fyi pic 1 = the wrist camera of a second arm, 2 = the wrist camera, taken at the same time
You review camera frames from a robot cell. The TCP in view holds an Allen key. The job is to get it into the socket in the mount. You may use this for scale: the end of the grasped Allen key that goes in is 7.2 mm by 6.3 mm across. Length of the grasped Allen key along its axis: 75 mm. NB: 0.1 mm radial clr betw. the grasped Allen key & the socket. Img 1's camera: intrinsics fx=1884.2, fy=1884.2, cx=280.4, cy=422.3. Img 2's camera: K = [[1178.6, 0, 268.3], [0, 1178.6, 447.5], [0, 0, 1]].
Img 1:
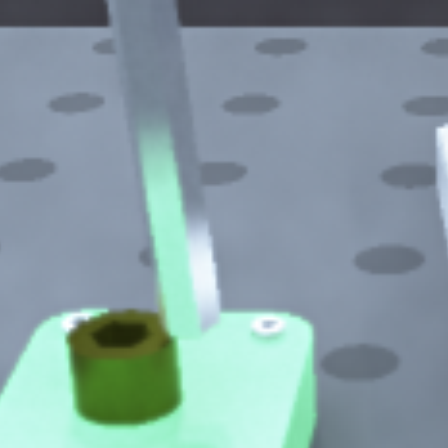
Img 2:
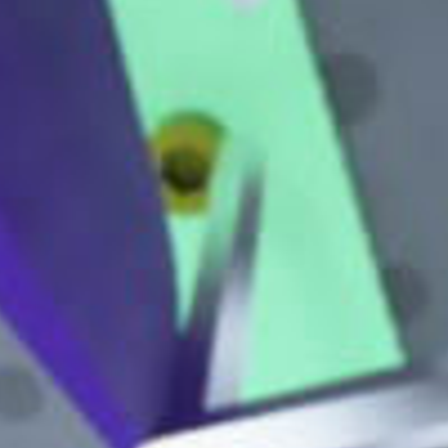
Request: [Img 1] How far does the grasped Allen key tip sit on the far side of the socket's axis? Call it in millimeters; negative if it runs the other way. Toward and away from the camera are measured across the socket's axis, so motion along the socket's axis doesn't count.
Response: -2
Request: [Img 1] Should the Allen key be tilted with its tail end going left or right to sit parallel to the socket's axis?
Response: Right
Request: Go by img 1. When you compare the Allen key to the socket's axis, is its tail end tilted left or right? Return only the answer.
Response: Left
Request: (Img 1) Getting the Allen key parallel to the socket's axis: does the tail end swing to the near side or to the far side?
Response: Far side
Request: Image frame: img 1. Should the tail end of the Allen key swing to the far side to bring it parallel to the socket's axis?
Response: Yes
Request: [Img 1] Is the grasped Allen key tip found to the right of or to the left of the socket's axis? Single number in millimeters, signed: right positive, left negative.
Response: 8
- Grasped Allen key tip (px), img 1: (191, 325)
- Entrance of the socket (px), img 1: (121, 334)
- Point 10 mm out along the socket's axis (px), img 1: (113, 255)
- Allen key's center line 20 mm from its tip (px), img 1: (167, 168)
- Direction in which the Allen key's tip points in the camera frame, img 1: [0.10, 0.82, 0.57]
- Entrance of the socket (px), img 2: (185, 170)
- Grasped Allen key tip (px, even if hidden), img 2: (243, 155)
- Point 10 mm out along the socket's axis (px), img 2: (177, 190)
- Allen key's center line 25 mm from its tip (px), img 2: (231, 232)
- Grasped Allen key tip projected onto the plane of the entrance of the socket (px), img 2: (244, 153)
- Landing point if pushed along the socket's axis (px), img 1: (192, 336)
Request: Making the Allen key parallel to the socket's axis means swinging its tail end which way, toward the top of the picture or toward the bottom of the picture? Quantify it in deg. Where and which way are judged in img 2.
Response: 6° up
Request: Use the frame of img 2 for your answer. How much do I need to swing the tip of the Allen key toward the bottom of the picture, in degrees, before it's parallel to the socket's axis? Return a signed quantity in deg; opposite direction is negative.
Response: 6
